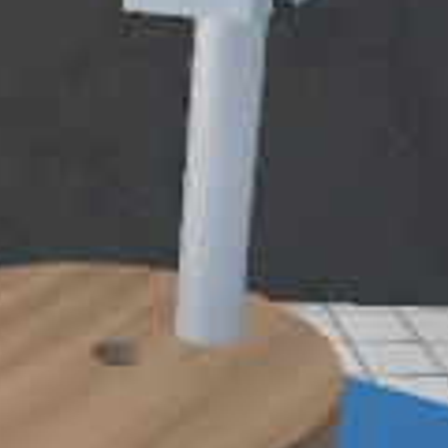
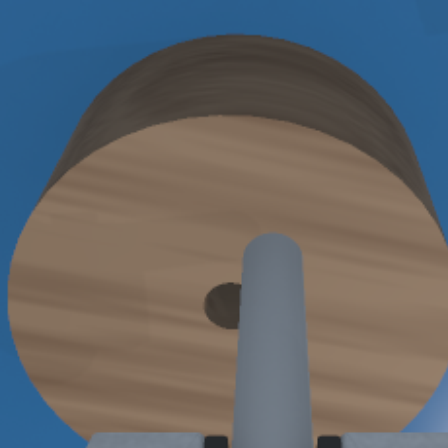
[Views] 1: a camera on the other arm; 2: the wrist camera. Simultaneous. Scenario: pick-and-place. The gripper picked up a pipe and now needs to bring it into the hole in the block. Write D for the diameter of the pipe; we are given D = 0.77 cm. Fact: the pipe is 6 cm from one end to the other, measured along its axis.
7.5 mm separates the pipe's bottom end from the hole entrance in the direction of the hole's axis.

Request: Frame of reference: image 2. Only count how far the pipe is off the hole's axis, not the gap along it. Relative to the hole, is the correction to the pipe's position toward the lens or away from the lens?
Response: Away from the lens
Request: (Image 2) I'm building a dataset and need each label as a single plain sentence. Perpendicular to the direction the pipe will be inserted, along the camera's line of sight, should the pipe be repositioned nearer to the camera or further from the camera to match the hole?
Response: It should be repositioned further from the camera.
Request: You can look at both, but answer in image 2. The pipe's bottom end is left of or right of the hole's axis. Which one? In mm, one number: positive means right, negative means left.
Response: 5.3
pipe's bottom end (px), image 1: [207, 333]
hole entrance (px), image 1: [122, 353]
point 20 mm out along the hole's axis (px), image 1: [129, 205]
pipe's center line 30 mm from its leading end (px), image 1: [226, 84]
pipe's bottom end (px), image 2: [272, 259]
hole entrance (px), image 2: [231, 306]
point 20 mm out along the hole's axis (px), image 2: [225, 395]
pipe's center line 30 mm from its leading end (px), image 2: [272, 412]
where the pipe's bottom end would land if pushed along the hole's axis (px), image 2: [272, 231]
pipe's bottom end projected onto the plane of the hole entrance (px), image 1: [202, 389]
